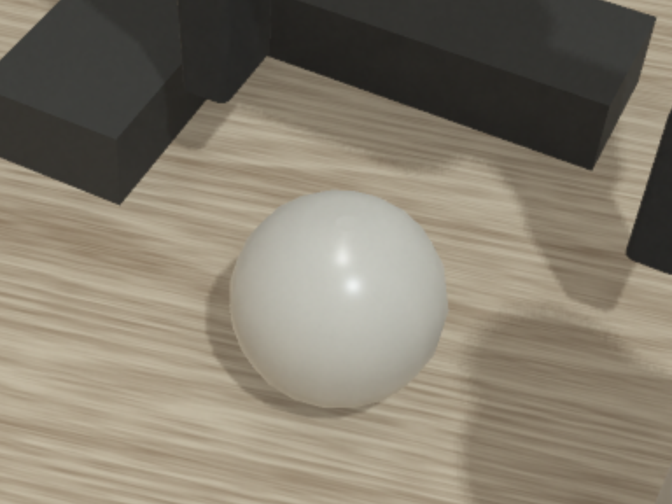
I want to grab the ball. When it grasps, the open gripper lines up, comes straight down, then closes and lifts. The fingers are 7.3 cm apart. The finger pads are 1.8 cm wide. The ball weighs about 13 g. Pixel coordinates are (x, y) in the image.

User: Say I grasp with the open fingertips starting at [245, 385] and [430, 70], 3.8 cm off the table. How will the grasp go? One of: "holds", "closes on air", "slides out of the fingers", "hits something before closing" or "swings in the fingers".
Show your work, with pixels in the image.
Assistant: Way in: clear.
Between the pads: nothing. They close 0.3 cm short of it.
Answer: closes on air
